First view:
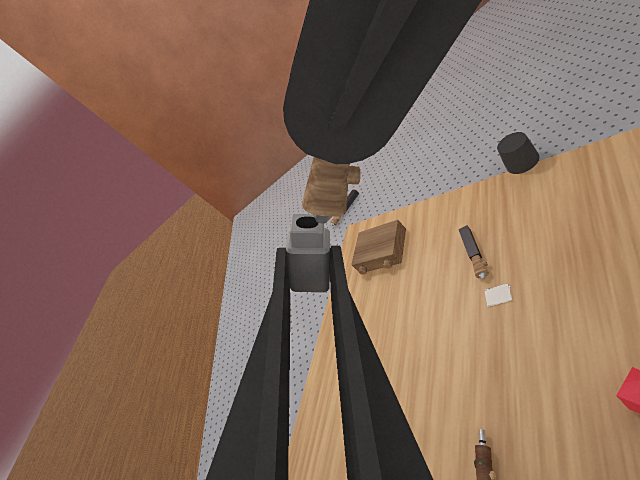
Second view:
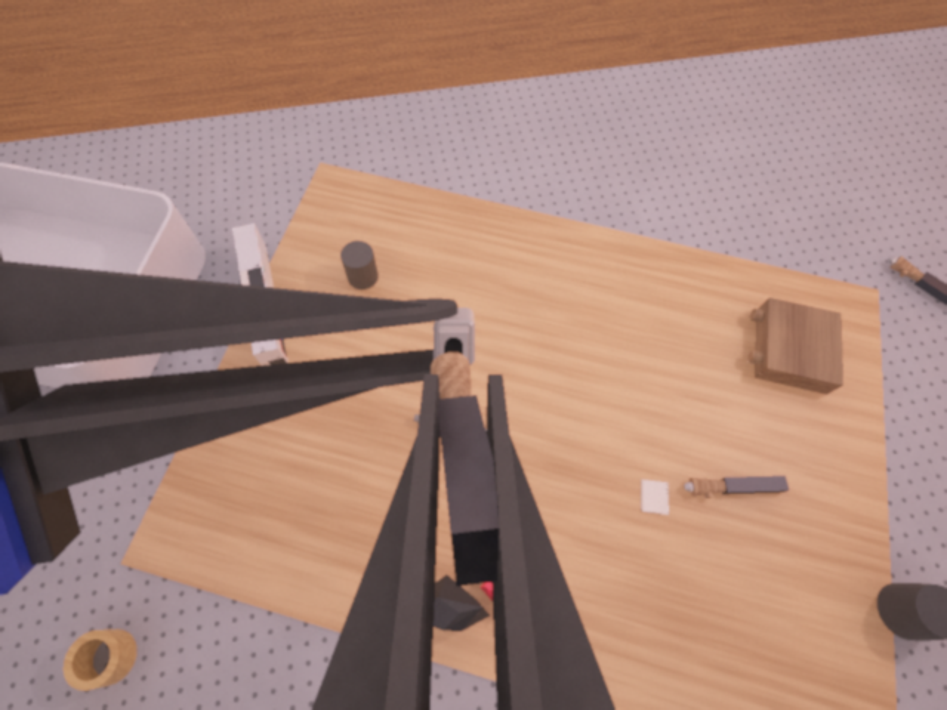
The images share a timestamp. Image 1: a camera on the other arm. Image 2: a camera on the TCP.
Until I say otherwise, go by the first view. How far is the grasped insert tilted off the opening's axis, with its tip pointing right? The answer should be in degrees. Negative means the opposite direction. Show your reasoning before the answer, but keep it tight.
Tip at [321, 220]
10 mm back along its center line: [327, 187]
If it were straight, that would be at [321, 189]
The difference has a component of 6.1 px right
At about 4.14 px/mm, that's 6.1 / 4.14 = 1.5 mm
Its tail end leans asin(1.5 / 10) = 9° that way, so its tip points left
So: -9
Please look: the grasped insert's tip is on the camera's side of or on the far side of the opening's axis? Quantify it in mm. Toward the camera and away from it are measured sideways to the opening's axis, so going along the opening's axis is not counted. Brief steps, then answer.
The first view: tip at [321, 220], opening at [307, 222]
The second view: tip at [449, 366], opening at [453, 349]
Let g be the gap along the axis, d the offset away from the first view's camera, and s the offset to the right in the first view
s ≈ 3.8 mm
In the first view it looks 0.2 mm out along the axis: 0.74 g + 0.67 d - 0.02 s = 0.2
In the second view it looks -0.7 mm across the axis (right is positive): 0.99 d + 0.13 s = -0.7
Solving: g = 1.5 mm, d = -1.2 mm
So: Camera's side, 1.2 mm
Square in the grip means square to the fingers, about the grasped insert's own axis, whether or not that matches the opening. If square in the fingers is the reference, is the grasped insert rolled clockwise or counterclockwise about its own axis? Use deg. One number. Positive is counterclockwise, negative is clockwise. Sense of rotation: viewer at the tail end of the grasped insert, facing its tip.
4
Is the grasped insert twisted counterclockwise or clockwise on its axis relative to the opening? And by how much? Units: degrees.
Counterclockwise, 5 degrees
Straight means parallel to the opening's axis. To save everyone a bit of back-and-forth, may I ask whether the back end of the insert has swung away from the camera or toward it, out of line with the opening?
Away
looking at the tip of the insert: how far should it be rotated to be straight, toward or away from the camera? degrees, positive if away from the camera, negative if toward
+5°
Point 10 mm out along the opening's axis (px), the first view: [305, 192]
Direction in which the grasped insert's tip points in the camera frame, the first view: [-0.12, 0.77, 0.63]
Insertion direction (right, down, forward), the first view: [0.03, 0.72, 0.70]
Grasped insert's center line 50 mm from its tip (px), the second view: [472, 497]
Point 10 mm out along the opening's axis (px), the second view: [453, 360]
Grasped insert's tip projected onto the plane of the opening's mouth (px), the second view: [449, 365]
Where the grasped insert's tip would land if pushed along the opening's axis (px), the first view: [321, 224]
